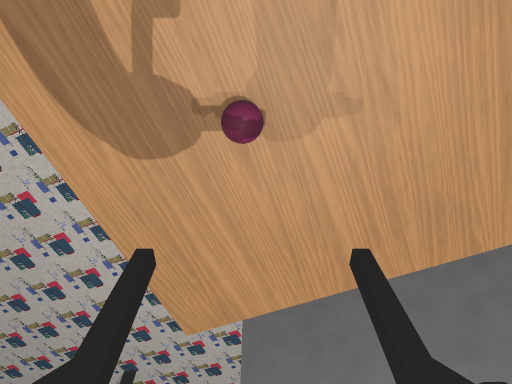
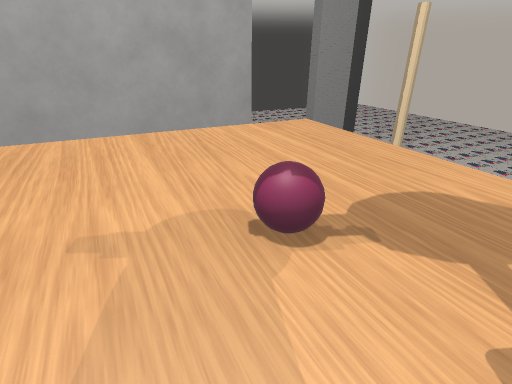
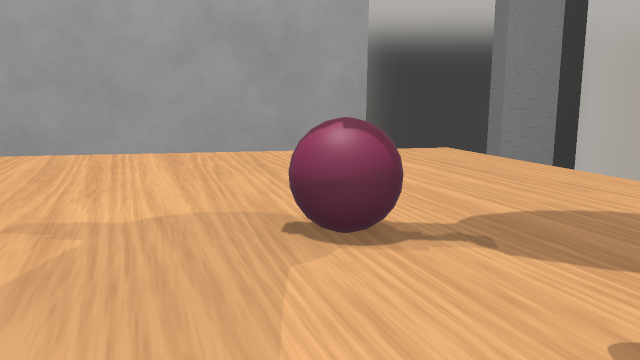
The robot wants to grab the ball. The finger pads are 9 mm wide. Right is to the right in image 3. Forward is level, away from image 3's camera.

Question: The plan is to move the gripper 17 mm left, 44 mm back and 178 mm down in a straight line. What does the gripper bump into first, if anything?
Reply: Nothing
